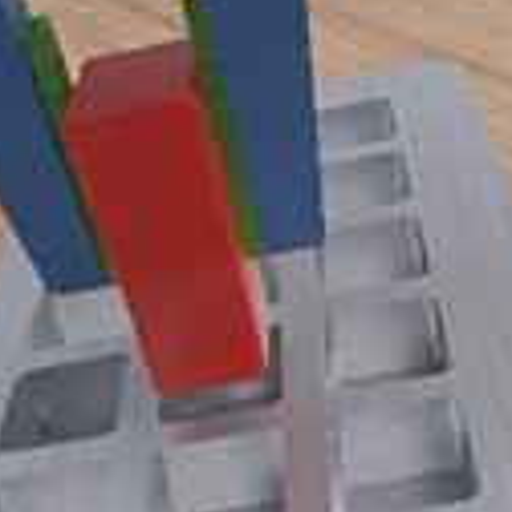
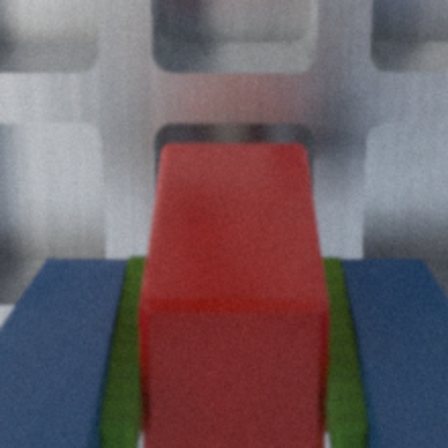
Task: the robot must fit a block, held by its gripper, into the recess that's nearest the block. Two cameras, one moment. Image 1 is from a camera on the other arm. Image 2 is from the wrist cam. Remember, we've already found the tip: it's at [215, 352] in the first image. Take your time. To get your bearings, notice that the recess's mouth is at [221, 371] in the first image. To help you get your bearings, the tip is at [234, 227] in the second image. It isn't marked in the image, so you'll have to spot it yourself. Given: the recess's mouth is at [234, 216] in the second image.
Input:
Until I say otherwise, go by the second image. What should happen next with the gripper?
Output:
It's lined up and straight, so slide it straight in.
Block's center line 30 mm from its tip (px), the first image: [143, 108]
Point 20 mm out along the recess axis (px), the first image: [177, 222]
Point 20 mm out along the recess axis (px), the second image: [234, 310]
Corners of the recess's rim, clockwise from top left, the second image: [153, 122], [314, 122], [310, 305], [157, 304]
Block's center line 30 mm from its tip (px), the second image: [234, 387]
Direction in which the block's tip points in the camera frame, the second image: [0.00, -0.36, 0.93]
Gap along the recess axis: 0.28 cm
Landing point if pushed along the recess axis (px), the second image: [234, 215]
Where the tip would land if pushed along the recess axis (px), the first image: [221, 372]
